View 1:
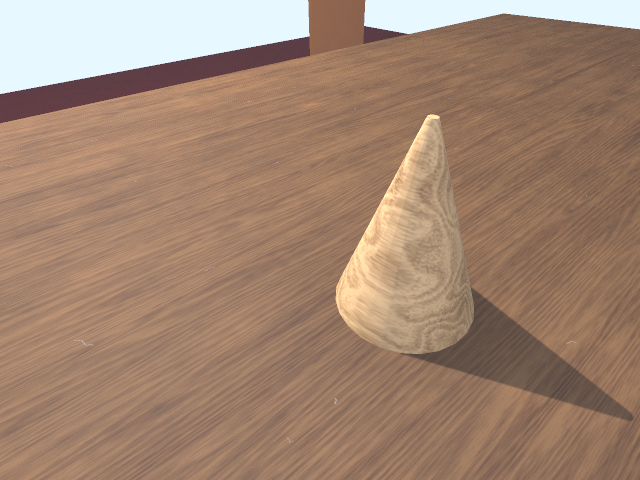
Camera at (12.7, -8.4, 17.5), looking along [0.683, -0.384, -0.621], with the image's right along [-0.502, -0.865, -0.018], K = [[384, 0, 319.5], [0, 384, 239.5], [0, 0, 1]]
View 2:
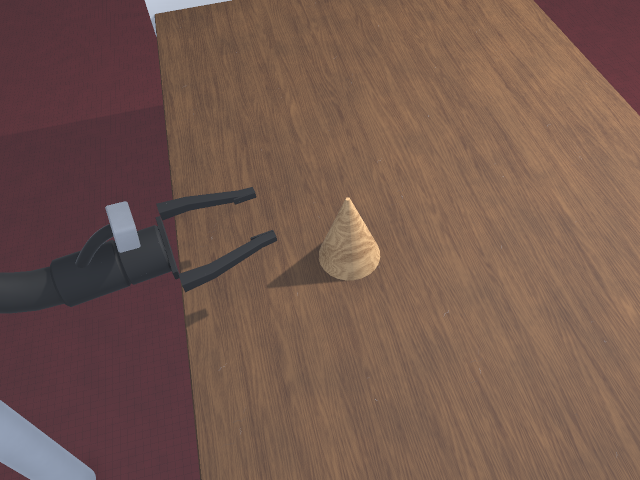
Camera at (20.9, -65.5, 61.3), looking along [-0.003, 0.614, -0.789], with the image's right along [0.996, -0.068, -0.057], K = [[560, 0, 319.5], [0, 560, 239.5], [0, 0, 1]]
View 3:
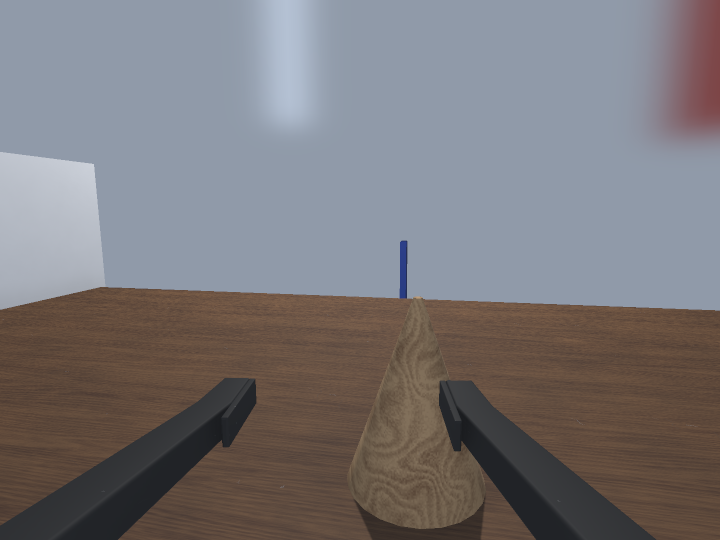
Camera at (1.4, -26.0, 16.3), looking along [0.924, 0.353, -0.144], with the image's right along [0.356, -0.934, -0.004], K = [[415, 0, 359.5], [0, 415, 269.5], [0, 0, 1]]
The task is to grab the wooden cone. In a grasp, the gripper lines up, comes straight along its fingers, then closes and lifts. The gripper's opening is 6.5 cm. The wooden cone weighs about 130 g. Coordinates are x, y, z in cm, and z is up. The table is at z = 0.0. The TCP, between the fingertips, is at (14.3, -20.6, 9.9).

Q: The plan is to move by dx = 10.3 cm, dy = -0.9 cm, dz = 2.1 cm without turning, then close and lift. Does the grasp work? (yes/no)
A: no
